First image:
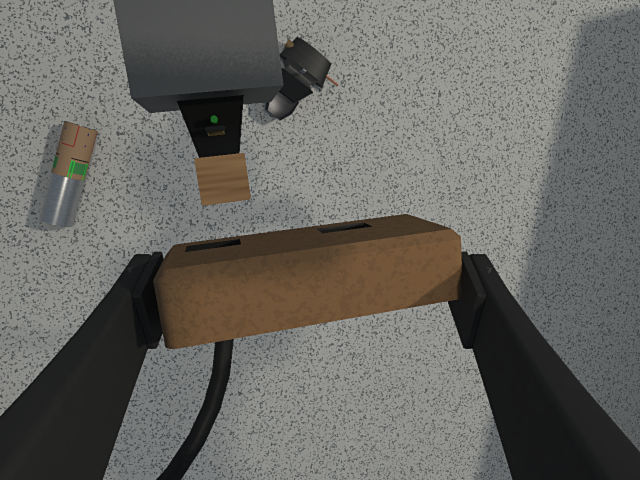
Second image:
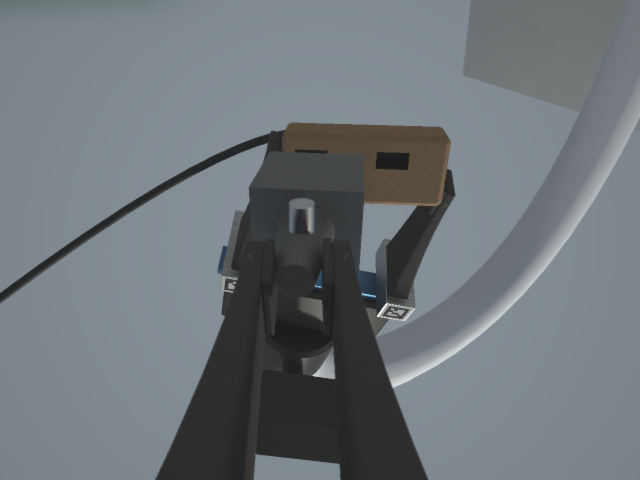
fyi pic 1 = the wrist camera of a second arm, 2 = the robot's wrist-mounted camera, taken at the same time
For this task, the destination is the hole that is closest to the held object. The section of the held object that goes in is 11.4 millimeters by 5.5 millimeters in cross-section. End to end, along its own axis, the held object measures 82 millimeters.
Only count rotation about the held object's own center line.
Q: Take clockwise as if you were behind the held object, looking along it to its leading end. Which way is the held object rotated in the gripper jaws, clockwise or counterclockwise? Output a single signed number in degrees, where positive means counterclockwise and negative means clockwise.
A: -1
